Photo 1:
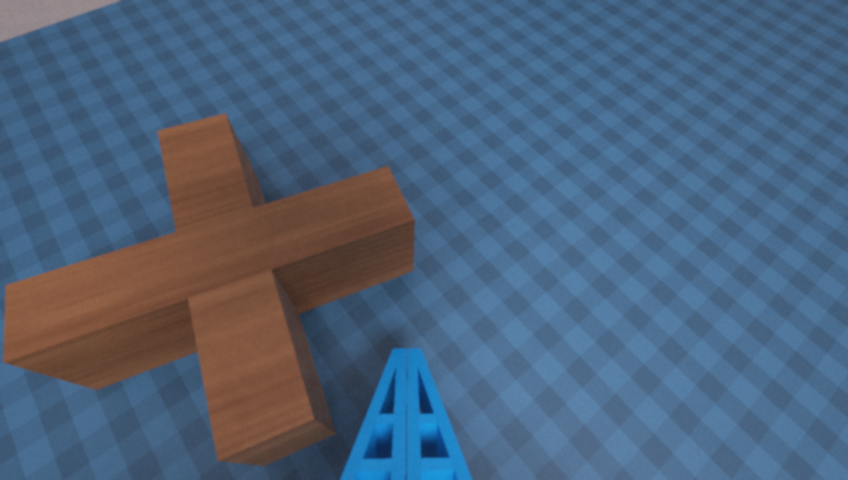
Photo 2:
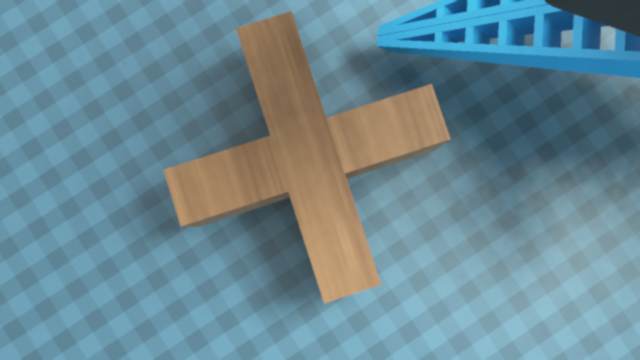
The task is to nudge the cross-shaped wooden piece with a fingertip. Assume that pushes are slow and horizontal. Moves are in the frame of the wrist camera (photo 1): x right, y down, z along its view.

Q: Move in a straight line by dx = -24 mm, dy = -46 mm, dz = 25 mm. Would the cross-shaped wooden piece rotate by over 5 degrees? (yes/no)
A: yes

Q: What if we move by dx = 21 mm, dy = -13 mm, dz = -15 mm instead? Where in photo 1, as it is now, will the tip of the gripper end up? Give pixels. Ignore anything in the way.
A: (492, 323)
